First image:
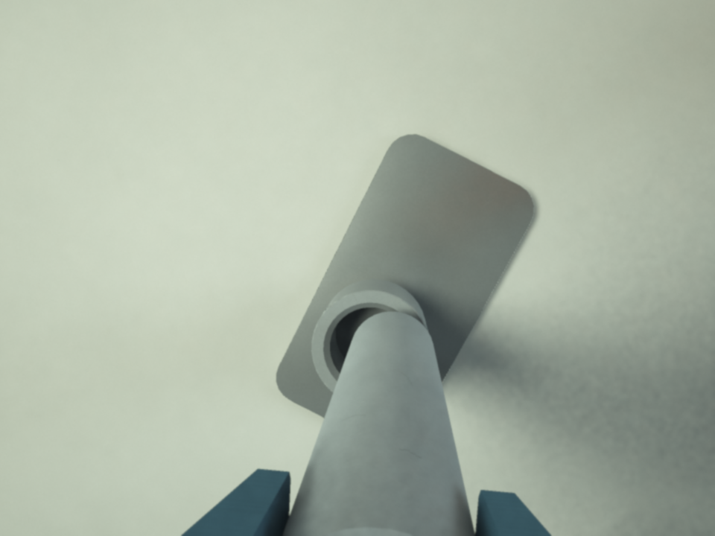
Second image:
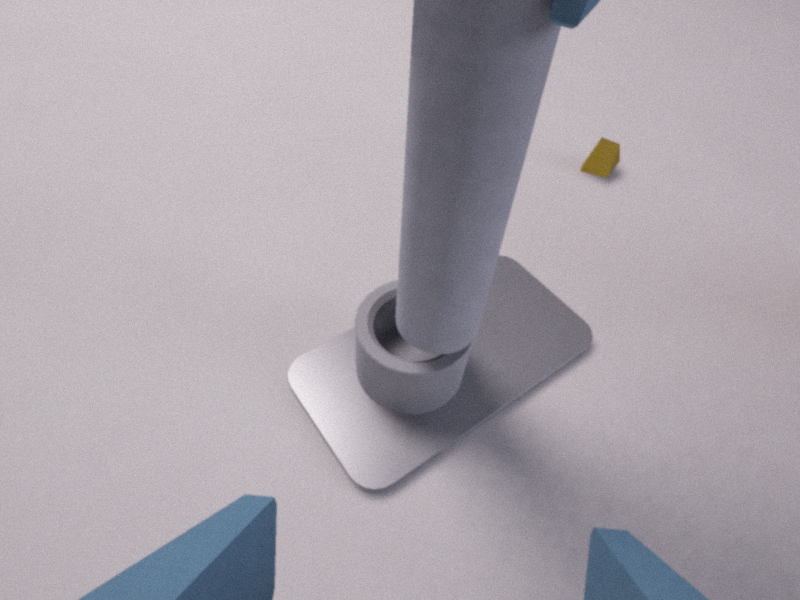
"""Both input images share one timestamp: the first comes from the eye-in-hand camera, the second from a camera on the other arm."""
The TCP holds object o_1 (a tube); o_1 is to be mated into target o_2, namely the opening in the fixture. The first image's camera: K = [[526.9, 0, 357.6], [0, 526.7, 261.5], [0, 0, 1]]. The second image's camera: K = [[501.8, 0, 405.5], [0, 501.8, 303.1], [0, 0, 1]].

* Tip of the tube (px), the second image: [437, 319]
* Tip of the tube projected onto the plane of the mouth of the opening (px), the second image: [435, 329]
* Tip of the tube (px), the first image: [392, 352]
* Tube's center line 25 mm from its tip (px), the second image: [445, 266]
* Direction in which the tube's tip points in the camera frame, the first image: [0.08, -0.11, 0.99]
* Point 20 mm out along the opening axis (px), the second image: [420, 283]
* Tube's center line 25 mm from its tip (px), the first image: [390, 377]

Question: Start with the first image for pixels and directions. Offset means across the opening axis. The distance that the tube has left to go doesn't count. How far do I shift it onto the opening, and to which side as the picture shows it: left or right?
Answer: 7.2 mm to the left

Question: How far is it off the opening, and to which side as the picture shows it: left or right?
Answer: 7.2 mm to the right

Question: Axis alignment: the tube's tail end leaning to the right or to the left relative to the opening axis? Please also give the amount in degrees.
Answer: 0.6° left
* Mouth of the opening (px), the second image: [415, 322]

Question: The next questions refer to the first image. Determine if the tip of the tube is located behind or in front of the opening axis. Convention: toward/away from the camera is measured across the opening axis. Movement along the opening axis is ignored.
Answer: In front

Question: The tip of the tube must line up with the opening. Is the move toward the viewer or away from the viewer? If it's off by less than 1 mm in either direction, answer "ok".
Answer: Away

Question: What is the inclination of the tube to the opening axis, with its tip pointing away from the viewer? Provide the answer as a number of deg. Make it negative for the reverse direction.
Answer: -0.5
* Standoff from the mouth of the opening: 0.0056 m
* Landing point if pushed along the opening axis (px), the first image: [392, 347]
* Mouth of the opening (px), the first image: [370, 349]
